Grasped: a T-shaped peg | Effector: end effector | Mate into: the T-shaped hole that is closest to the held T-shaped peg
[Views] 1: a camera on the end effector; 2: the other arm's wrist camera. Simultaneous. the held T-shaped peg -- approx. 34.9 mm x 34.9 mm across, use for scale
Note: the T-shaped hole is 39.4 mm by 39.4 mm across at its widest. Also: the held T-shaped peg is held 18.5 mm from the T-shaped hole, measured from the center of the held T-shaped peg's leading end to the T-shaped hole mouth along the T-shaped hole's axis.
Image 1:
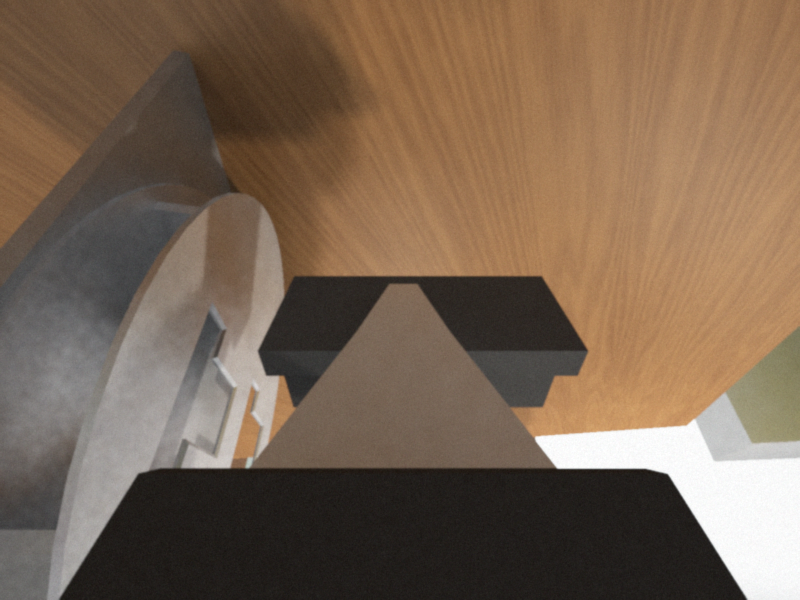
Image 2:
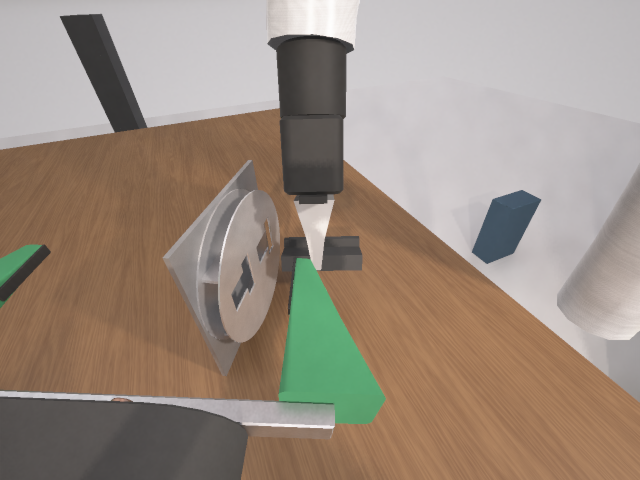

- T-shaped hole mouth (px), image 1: [209, 402]
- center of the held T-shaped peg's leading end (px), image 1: [290, 351]
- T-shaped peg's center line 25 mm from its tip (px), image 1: [368, 351]
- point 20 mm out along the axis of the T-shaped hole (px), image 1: [283, 406]
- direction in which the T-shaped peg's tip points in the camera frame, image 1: [-1.00, 0.00, 0.00]
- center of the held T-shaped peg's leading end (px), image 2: [283, 257]
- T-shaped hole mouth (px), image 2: [265, 243]
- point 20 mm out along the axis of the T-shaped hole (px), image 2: [283, 244]
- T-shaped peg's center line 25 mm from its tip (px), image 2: [307, 257]
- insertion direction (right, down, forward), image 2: [-0.98, -0.09, 0.16]
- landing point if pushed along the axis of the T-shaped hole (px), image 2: [267, 256]
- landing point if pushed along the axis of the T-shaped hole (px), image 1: [228, 346]
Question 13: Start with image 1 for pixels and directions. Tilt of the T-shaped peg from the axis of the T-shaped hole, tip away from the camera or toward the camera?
away
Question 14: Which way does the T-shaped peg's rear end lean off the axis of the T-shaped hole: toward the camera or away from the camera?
toward
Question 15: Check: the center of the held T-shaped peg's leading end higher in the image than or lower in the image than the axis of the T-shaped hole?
higher
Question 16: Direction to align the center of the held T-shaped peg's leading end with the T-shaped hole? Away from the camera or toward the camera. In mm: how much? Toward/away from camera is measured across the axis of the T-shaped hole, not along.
6.5 mm toward
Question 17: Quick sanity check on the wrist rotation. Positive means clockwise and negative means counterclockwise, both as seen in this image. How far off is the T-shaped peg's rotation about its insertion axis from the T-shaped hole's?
21°
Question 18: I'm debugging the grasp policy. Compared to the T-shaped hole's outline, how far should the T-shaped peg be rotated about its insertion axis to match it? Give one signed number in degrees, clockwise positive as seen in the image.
-21°
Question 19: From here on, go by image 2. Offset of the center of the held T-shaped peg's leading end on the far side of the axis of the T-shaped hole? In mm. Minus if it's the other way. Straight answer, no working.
11.3
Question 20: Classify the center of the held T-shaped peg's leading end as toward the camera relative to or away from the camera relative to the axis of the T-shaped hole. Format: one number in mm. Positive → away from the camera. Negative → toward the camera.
11.3
